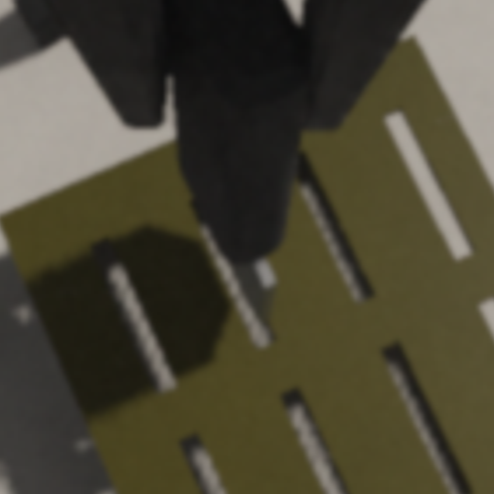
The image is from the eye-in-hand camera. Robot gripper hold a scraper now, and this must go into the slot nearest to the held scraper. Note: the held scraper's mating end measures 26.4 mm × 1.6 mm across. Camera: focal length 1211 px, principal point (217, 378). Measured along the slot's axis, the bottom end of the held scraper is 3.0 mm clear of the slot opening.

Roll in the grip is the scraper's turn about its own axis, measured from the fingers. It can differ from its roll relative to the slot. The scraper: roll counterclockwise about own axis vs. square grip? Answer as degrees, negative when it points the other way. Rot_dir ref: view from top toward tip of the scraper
25
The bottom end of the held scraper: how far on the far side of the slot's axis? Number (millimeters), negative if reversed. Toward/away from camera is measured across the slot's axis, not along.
0.2
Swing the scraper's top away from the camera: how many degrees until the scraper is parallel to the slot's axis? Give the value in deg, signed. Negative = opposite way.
0
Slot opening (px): (231, 269)
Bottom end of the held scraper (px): (230, 263)
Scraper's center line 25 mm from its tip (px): (231, 216)
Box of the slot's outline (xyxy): [188, 192, 276, 348]
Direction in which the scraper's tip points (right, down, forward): [0.01, 0.18, 0.98]
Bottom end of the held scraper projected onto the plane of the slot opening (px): (230, 268)
